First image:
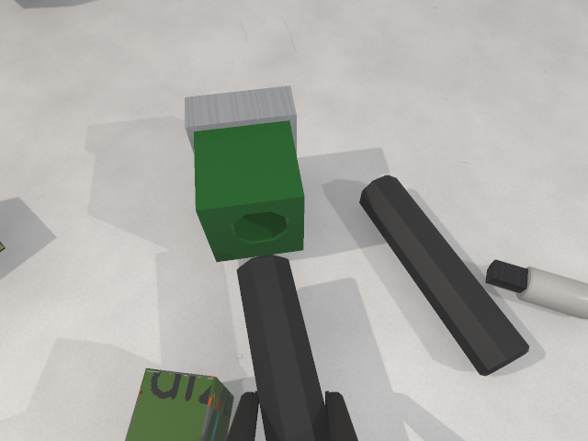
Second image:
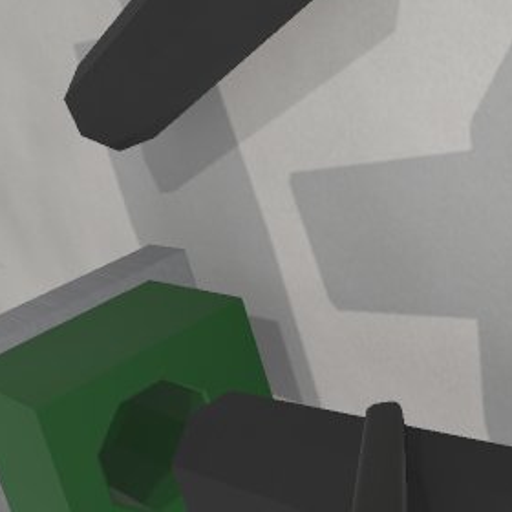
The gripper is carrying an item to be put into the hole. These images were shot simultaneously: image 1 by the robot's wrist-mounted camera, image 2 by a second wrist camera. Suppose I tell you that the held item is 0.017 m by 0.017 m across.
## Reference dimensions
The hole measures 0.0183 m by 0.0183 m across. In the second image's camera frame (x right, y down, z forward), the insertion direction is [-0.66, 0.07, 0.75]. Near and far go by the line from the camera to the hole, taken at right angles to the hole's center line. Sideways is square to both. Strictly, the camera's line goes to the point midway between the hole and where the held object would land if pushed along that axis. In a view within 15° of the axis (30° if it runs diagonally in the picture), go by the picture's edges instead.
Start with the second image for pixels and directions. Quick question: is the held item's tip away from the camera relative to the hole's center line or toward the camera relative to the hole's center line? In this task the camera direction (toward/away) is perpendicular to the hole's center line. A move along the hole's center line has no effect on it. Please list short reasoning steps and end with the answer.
The second image: tip at (224, 454), hole at (161, 445)
The first image: tip at (262, 266), hole at (260, 228)
Let g be the gap along the axis, d the offset away from the second image's camera, and s the offset downward in the second image
s ≈ -2.5 mm
In the second image it looks 9.0 mm out along the axis: 0.52 g + 0.85 d + 0.01 s = 9.0
In the first image it looks 12.4 mm out along the axis: 0.86 g + 0.34 d - 0.38 s = 12.4
Solving: g = 12.0 mm, d = 3.3 mm
Answer: away
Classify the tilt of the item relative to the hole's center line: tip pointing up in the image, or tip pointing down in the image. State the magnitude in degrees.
down, 3°
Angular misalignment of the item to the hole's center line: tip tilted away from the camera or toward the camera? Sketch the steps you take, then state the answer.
If it were straight, the item would be seen about 35° from end-on
It's seen about 31° from end-on
Its back end leans 35 - 31 = 4° toward the camera, so its tip points away from the camera
Answer: away
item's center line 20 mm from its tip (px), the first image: (275, 324)
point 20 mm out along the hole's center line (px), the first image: (267, 283)
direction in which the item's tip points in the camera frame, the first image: [-0.22, -0.83, 0.51]
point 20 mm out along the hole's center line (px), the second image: (230, 477)
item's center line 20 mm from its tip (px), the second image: (300, 477)
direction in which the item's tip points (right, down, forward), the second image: [-0.64, 0.14, 0.76]
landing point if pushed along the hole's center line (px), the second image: (184, 437)
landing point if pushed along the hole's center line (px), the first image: (259, 234)
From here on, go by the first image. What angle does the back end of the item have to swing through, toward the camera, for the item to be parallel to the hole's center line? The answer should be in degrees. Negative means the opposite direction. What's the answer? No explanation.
0
